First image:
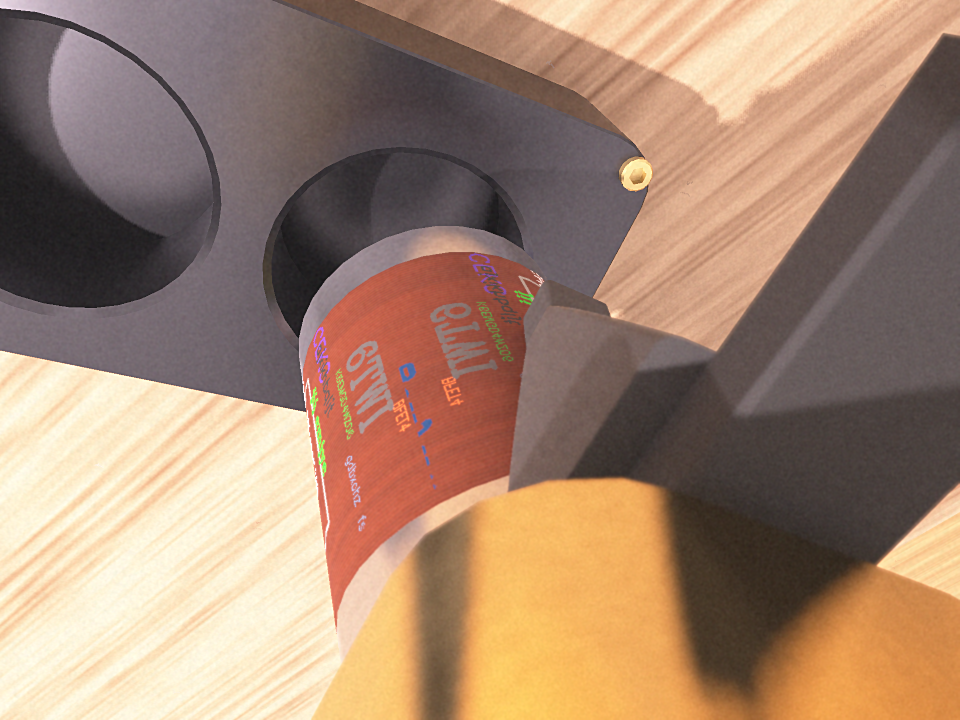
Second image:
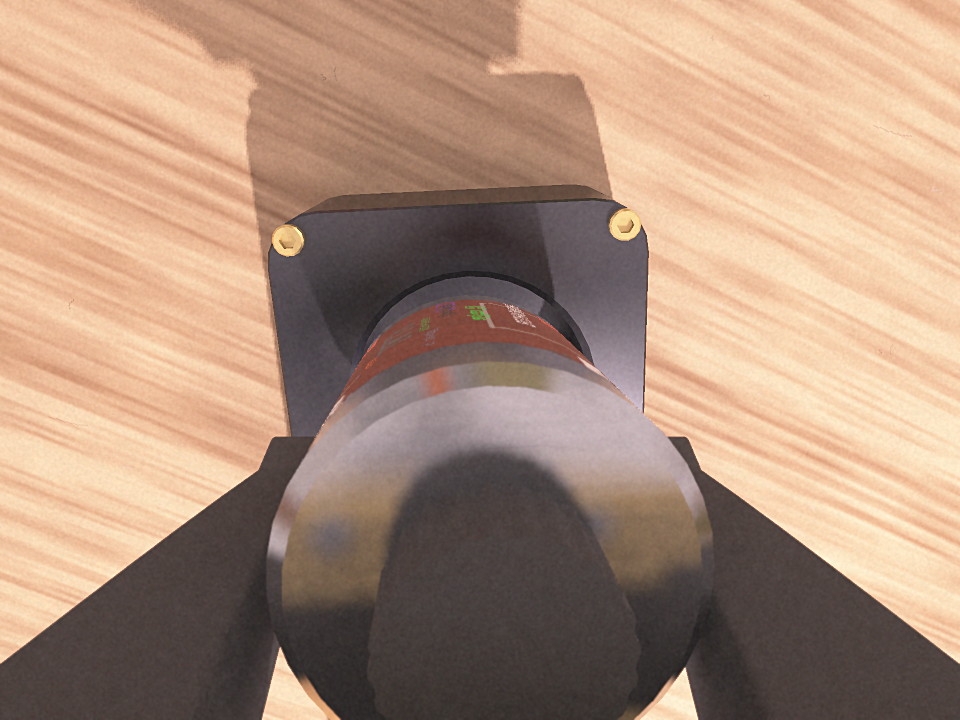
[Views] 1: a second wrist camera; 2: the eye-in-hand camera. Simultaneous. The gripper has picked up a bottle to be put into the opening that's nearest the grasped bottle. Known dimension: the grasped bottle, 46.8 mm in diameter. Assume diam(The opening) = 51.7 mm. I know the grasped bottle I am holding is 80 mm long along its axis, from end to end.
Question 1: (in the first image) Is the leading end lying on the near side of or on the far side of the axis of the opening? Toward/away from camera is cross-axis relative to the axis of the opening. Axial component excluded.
Far side
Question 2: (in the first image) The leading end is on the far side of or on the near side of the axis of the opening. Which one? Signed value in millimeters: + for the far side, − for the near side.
+1.2
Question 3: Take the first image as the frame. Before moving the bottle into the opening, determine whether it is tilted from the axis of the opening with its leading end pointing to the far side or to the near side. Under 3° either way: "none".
Near side
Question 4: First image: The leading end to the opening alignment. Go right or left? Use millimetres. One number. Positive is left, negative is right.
+3.1
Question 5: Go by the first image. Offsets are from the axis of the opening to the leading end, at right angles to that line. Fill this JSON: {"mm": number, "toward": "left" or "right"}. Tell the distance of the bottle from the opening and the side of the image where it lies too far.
{"mm": 3.1, "toward": "right"}
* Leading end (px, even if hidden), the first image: (429, 334)
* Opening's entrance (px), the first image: (402, 280)
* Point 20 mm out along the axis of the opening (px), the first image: (411, 332)
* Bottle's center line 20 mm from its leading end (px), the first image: (456, 408)
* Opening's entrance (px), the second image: (473, 392)
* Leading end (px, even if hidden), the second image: (470, 414)
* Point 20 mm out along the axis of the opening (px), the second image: (473, 429)
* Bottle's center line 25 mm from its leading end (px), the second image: (475, 455)
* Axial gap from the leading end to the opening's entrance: 20.0 mm
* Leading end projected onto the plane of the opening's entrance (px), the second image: (470, 378)
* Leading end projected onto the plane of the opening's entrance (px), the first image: (418, 282)
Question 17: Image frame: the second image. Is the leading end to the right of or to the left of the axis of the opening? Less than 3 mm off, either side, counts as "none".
none
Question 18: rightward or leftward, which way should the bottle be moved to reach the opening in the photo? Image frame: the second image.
rightward
